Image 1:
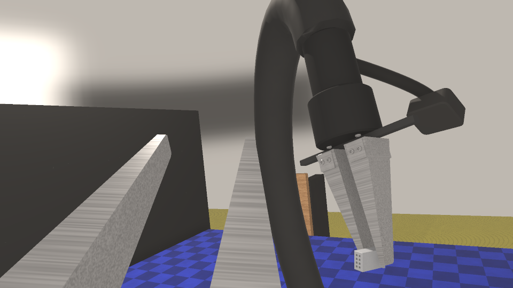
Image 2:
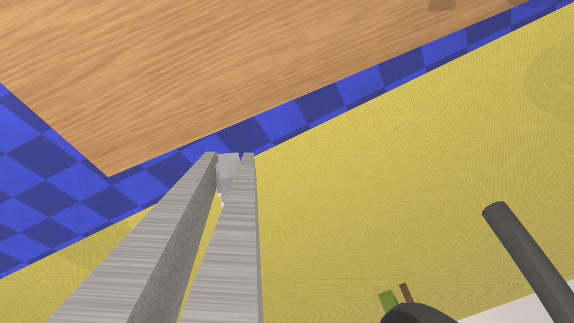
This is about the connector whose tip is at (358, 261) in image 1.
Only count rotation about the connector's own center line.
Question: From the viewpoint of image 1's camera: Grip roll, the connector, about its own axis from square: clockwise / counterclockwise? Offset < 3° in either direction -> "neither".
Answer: clockwise

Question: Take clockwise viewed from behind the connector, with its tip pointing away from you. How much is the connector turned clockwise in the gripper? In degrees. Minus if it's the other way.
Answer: -16.6

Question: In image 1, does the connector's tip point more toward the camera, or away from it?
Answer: toward

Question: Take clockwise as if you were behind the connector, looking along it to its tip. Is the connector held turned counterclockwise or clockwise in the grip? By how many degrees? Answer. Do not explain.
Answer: counterclockwise, 16.6°

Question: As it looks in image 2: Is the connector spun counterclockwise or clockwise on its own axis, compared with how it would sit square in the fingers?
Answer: counterclockwise
